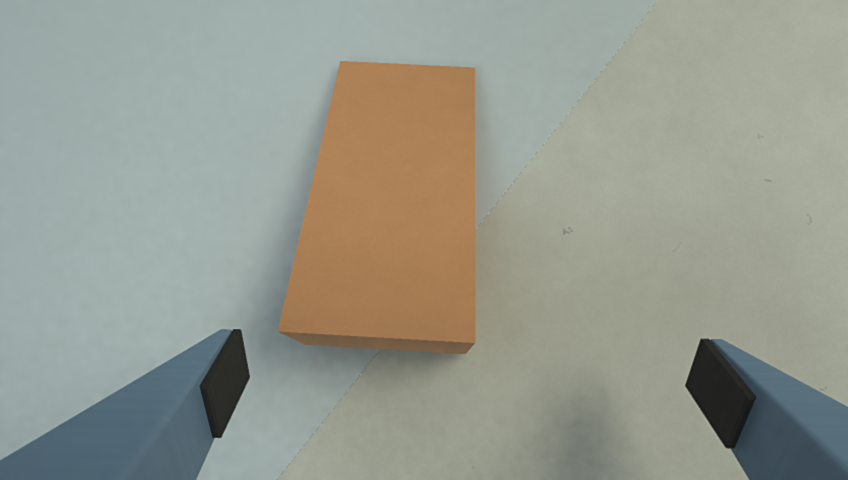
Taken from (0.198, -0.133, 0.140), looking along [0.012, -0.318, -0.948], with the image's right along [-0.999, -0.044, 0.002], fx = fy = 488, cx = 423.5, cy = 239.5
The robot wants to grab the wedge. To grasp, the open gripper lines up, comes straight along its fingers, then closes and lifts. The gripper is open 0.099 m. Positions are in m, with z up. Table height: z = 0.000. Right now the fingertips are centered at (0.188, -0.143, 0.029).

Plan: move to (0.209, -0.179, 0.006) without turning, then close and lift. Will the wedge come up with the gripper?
Yes.
